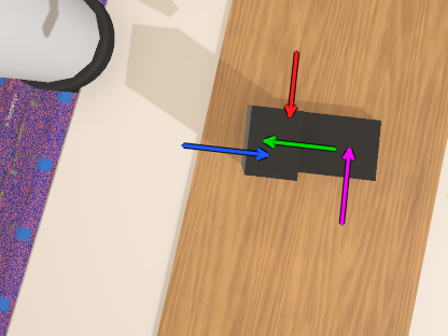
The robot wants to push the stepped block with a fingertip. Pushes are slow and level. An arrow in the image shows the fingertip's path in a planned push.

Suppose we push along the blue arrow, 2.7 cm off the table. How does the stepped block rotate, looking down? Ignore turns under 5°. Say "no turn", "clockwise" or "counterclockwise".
counterclockwise
